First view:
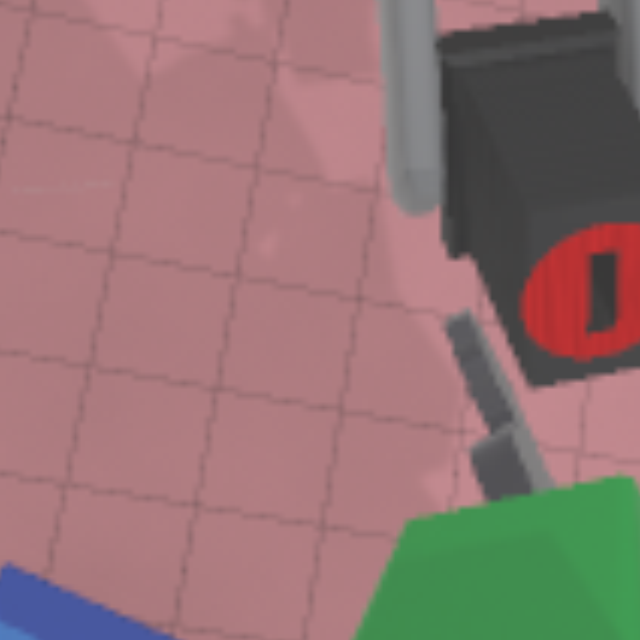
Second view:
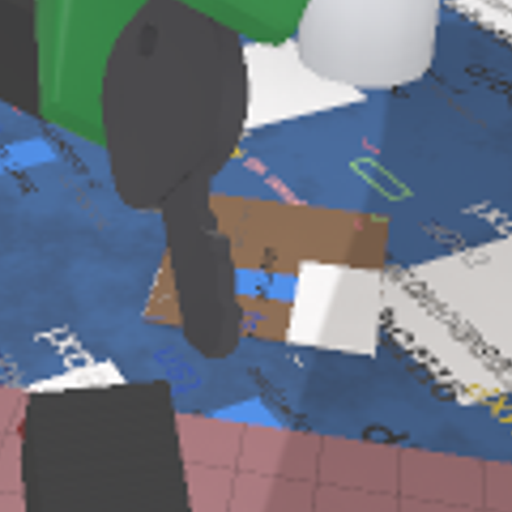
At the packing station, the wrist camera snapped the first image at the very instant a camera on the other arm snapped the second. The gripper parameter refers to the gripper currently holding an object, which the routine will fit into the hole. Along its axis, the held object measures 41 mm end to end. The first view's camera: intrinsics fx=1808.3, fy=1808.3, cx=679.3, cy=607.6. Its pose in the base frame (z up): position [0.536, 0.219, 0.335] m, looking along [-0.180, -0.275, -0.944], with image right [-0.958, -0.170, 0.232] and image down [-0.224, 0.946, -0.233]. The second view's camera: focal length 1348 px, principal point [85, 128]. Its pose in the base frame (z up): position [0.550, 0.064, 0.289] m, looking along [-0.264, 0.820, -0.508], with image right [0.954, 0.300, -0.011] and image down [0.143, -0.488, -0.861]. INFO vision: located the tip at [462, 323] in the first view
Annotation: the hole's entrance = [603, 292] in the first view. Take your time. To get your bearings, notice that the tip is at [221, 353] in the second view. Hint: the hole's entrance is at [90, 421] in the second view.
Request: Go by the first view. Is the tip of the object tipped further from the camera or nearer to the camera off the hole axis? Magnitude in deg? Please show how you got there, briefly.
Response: Tip at [462, 323]
10 mm back along its center line: [499, 410]
If it were straight, that would be at [499, 410]
The difference has a component of 0.2 px nearer to the camera
At about 9.6 px/mm, that's 0.2 / 9.6 = 0.0 mm
Its rear end leans asin(0.0 / 10) = 0° that way
Answer: 0 degrees
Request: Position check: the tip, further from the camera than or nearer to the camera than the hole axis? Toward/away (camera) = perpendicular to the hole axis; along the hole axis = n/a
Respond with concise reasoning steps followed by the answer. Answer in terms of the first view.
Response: The first view: tip at [462, 323], hole at [603, 292]
The second view: tip at [221, 353], hole at [90, 421]
Let g be the gap along the axis, d the offset away from the first view's camera, and s the offset to the right in the first view
s ≈ -11.1 mm
In the first view it looks -2.7 mm out along the axis: 0.69 g + 0.72 d + 0.04 s = -2.7
In the second view it looks 4.6 mm out along the axis: 0.95 g - 0.29 d + 0.14 s = 4.6
Solving: g = 4.3 mm, d = -7.2 mm
Answer: nearer
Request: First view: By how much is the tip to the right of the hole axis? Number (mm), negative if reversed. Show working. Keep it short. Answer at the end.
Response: Tip at [462, 323], hole at [603, 292]
Gap along the axis ≈ 4.3 mm
Pushed straight in, it lands at [448, 288]
Its miss has a component of 139.4 px to the left
Scale that way ≈ 12.52 px/mm
Offset = 139.4 / 12.52 = 11.1 mm
Answer: -11.1
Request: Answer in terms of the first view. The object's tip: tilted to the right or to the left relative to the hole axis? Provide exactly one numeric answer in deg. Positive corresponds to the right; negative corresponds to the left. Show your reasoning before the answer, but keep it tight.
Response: Tip at [462, 323]
10 mm back along its center line: [499, 410]
If it were straight, that would be at [499, 410]
The difference has a component of 0.5 px to the right
At about 13.6 px/mm, that's 0.5 / 13.6 = 0.0 mm
Its rear end leans asin(0.0 / 10) = 0° that way
Answer: 0
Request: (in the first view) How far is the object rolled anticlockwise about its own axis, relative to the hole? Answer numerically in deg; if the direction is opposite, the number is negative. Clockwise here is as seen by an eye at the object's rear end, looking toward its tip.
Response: 23
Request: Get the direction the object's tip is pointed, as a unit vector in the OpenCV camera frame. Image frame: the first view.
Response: [-0.34, -0.73, 0.59]
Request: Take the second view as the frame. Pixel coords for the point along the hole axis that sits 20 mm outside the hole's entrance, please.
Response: [64, 233]
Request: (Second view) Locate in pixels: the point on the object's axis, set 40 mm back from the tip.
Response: [154, 14]
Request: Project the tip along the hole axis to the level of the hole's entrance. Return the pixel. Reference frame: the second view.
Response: [229, 396]
